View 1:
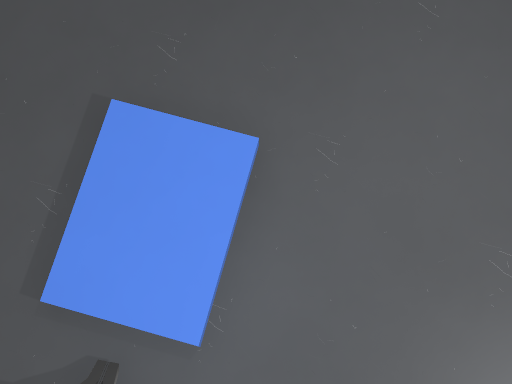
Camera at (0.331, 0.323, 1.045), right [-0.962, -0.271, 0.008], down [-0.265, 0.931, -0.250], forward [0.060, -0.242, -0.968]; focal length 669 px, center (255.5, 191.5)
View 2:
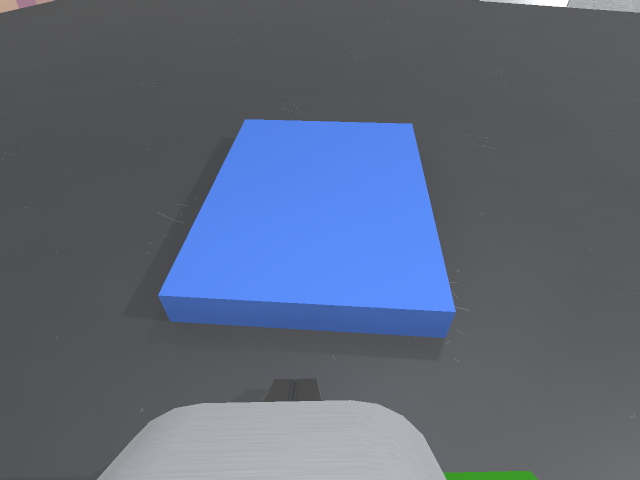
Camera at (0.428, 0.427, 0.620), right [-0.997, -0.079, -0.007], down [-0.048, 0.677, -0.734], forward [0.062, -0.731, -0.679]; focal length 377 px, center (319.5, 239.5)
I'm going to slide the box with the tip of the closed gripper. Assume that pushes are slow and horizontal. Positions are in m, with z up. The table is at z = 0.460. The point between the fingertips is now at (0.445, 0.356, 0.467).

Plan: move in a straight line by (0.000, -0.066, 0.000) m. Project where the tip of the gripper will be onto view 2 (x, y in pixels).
(311, 275)

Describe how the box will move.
It slides along with almost no turn.

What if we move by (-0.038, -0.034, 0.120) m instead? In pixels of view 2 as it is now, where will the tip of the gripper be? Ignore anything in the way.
(433, 64)

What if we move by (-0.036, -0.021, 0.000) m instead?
(381, 353)

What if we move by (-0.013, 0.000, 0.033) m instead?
(328, 352)
